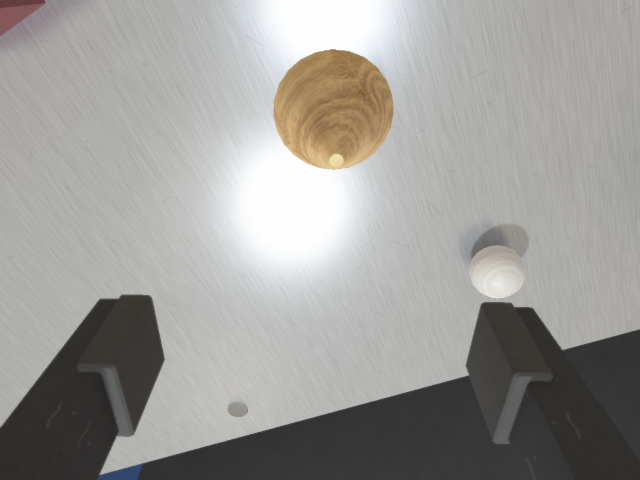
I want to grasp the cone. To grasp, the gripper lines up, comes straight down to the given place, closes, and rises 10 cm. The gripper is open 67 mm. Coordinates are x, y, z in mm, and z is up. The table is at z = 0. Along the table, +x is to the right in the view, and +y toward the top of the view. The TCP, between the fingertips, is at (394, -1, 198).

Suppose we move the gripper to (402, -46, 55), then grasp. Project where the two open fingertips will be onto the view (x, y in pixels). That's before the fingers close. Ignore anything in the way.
(274, 212) and (399, 215)

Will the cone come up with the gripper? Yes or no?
No

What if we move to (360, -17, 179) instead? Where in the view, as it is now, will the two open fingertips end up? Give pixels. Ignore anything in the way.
(65, 326) and (315, 331)

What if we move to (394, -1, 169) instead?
(192, 256) and (442, 261)

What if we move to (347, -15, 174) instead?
(27, 309) and (271, 314)

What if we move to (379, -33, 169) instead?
(159, 345) and (379, 349)

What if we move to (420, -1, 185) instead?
(284, 291) and (565, 297)

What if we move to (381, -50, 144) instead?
(195, 331) and (376, 335)

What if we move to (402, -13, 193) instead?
(209, 350) and (491, 356)
